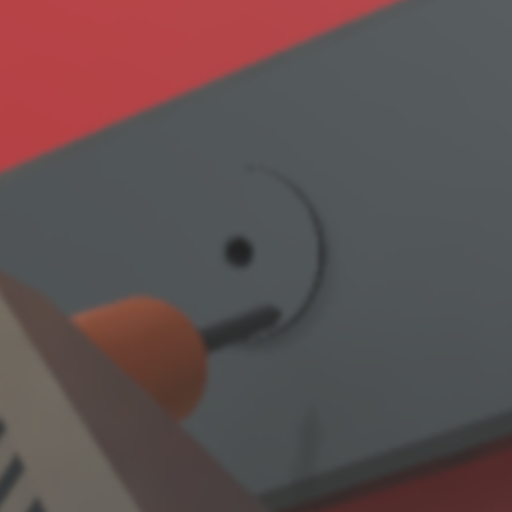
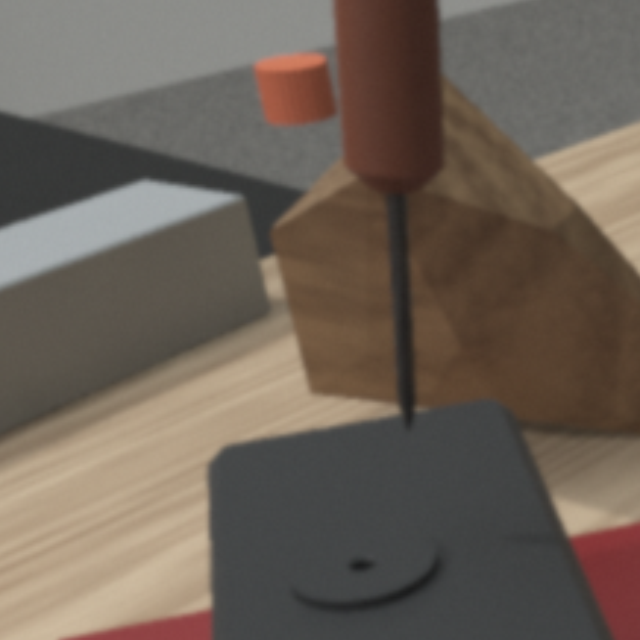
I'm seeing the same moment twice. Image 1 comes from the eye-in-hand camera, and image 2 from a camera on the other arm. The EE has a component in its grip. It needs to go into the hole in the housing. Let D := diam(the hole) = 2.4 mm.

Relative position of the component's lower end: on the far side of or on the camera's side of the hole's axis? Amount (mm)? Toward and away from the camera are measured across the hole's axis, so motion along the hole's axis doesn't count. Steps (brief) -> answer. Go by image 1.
Image 1: tip at [280, 311], hole at [238, 253]
Image 2: tip at [408, 430], hole at [362, 563]
Let g be the gap along the axis, d the offset away from image 1's camera, and s the offset downward in image 1
s ≈ 4.6 mm
In image 1 it looks -3.3 mm out along the axis: 0.41 g + 0.91 d - 0.03 s = -3.3
In image 2 it looks 12.1 mm out along the axis: 0.88 g - 0.45 d - 0.16 s = 12.1
Solving: g = 10.4 mm, d = -8.2 mm
Answer: Camera's side, 8.2 mm
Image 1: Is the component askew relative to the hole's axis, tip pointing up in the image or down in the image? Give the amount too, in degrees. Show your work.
Tip at [280, 311]
20 mm back along its center line: [181, 350]
If it were straight, that would be at [167, 315]
The difference has a component of 35.0 px down in the image
At about 14.51 px/mm, that's 35.0 / 14.51 = 2.4 mm
Its rear end leans asin(2.4 / 20) = 7° that way, so its tip points up in the image
Answer: Up, 7 deg
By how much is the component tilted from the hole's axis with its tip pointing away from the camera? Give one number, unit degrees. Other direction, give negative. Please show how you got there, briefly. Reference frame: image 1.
If it were straight, the component would be seen about 23° from end-on
It's seen about 21° from end-on
Its rear end leans 23 - 21 = 2° towards the camera, so its tip points away from the camera
Answer: 2
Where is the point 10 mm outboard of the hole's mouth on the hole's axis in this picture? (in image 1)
[186, 252]
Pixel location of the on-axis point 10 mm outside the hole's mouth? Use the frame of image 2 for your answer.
[342, 473]
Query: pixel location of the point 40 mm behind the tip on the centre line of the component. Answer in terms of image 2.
[386, 10]
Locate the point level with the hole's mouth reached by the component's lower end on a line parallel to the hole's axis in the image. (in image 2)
[426, 521]
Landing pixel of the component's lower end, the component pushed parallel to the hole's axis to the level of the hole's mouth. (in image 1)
[331, 309]
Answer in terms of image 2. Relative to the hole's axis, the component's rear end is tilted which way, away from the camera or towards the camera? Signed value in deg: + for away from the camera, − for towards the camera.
0
